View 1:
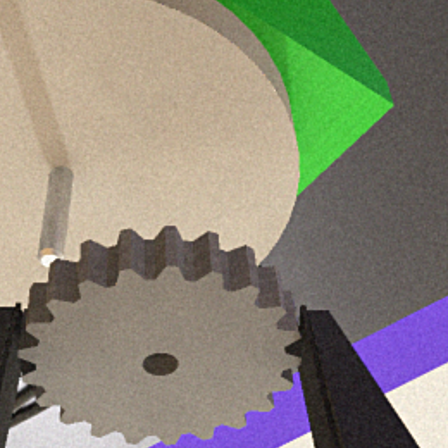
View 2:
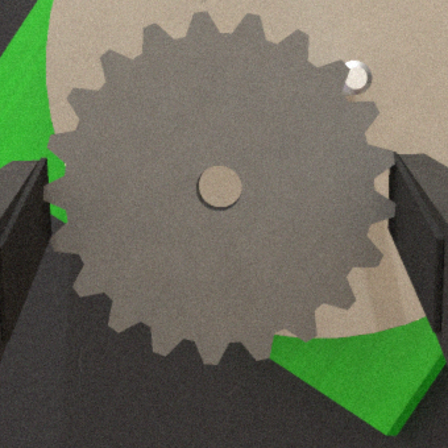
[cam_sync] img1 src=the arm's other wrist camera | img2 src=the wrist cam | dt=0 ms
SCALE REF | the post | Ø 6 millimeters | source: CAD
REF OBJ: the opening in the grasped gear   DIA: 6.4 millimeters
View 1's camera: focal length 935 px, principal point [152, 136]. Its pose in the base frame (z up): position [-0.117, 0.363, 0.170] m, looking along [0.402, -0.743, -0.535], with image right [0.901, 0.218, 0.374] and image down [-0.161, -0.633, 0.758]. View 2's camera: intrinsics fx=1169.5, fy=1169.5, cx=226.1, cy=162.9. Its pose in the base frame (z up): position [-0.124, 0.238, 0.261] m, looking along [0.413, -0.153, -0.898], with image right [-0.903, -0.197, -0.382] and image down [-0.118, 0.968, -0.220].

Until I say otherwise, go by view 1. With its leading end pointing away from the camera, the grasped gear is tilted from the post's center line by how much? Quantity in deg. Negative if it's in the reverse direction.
-1

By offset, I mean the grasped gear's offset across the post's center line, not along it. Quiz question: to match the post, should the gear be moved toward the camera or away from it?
Away from it

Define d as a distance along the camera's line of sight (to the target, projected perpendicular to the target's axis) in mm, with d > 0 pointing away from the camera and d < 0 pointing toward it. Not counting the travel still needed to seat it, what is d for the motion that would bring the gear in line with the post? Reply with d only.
18.2

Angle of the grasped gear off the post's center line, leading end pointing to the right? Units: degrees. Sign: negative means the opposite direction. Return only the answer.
-2

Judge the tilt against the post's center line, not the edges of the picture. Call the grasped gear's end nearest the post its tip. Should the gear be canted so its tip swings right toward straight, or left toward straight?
Right
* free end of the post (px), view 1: [50, 260]
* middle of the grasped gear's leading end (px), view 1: [159, 323]
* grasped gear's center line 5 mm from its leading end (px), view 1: [159, 345]
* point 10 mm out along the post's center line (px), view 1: [45, 295]
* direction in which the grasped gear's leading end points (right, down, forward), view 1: [-0.02, -0.63, 0.78]
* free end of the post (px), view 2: [355, 77]
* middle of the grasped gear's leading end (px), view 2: [220, 185]
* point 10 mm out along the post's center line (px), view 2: [362, 76]
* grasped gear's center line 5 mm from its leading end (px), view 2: [219, 187]
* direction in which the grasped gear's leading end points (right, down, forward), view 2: [0.02, -0.03, 1.00]
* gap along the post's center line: 31.5 mm
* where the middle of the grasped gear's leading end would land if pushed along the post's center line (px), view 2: [220, 174]
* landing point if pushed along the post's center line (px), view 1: [159, 206]

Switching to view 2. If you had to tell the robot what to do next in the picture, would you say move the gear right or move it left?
I'd say move it right.

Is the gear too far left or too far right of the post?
left

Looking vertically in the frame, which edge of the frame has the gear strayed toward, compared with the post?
The bottom edge

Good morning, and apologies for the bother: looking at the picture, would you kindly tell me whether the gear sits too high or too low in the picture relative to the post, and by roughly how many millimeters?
Too low, by 16.8 mm
